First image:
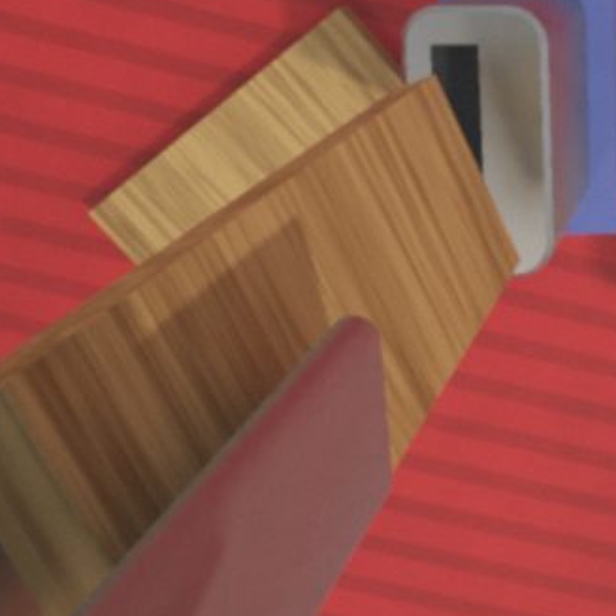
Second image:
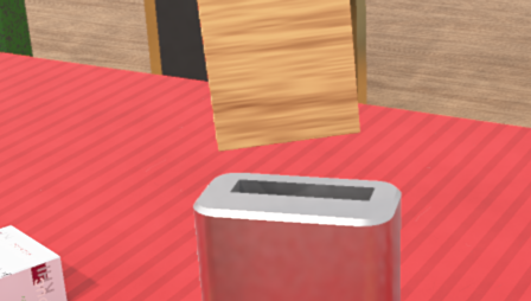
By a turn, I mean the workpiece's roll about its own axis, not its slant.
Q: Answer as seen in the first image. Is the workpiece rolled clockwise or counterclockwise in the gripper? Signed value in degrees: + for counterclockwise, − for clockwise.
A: 21
